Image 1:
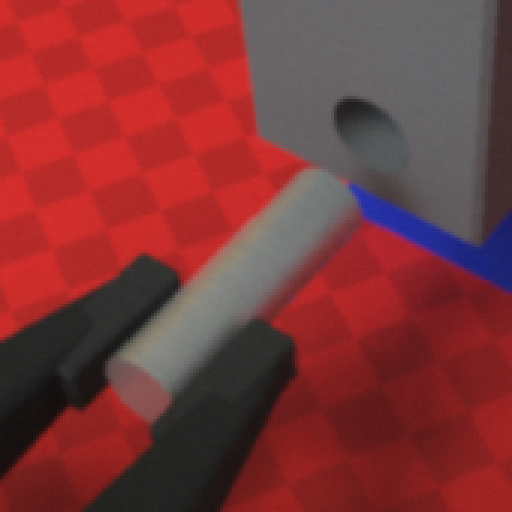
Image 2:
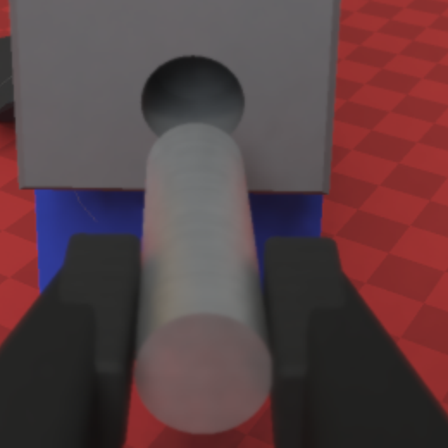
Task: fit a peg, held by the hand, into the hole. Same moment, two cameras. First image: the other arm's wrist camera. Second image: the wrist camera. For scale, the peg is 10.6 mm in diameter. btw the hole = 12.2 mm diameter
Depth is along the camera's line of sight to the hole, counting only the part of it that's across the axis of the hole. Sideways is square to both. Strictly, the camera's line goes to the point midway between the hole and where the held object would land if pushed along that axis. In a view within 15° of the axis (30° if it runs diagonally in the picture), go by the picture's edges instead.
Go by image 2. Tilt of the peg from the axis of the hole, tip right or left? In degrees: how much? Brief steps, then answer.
Tip at (195, 168)
30 mm back along its center line: (201, 321)
If it were straight, that would be at (189, 349)
The difference has a component of 10.6 px right
At about 12.02 px/mm, that's 10.6 / 12.02 = 0.9 mm
Its back end leans asin(0.9 / 30) = 2° that way, so its tip points left
So: 2° left
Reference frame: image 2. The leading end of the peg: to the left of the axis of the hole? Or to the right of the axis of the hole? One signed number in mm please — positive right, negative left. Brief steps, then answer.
Tip at (195, 168), hole at (192, 103)
Gap along the axis ≈ 10.5 mm
Pushed straight in, it lands at (196, 123)
Its miss has a component of 4.4 px right
Scale that way ≈ 8.49 px/mm
Offset = 4.4 / 8.49 = 0.5 mm
So: 0.5
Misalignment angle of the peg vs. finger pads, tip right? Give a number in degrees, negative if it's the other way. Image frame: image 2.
-2
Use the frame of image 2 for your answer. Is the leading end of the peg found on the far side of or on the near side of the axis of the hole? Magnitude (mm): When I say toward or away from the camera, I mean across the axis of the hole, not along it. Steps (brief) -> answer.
Image 2: tip at (195, 168), hole at (192, 103)
Image 1: tip at (328, 201), hole at (371, 135)
Let g be the gap along the axis, d the offset away from image 2's camera, and s the offset to the right in image 2
s ≈ 0.5 mm
In image 2 it looks 7.1 mm out along the axis: 0.45 g + 0.9 d = 7.1
In image 1 it looks 9.9 mm out along the axis: 0.83 g + 0.49 d - 0.27 s = 9.9
Solving: g = 10.5 mm, d = 2.6 mm
So: 2.6 mm to the far side
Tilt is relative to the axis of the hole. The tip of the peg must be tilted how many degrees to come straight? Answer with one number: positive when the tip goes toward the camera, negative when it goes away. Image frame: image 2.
+5°
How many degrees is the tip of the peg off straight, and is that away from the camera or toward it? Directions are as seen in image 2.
5°, away from the camera
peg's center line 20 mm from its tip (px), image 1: (234, 299)
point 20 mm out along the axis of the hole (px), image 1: (278, 234)
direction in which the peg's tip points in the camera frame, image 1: [0.56, -0.64, 0.52]
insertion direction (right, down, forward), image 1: [0.59, -0.68, 0.44]
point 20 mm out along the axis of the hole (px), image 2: (189, 192)
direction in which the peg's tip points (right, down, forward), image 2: [-0.01, -0.26, 0.97]
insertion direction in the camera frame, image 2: [0.02, -0.35, 0.94]
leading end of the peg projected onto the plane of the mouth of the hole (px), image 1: (374, 151)
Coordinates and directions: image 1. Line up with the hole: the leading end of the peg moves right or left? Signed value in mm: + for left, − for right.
1.7
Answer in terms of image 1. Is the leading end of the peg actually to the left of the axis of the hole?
no
